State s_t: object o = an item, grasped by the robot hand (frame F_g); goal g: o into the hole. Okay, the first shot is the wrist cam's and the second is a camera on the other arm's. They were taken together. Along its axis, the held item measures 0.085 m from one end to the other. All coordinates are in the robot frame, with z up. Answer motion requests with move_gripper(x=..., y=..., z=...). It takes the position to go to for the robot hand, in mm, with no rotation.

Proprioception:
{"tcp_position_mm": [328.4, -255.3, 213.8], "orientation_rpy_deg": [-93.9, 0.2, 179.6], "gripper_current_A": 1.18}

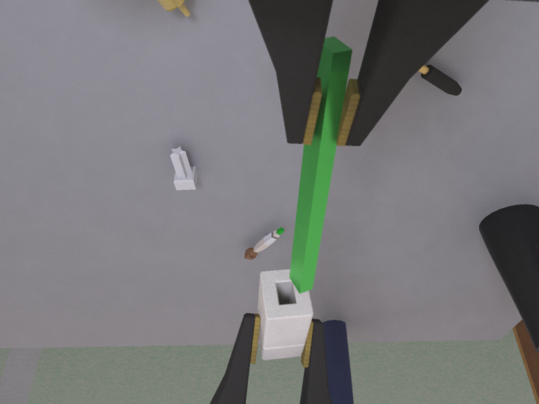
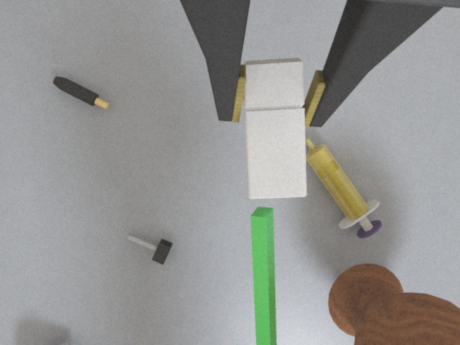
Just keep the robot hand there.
move_gripper(x=328.4, y=-255.3, z=213.8)
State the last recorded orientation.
[-93.9, 0.2, 179.6]
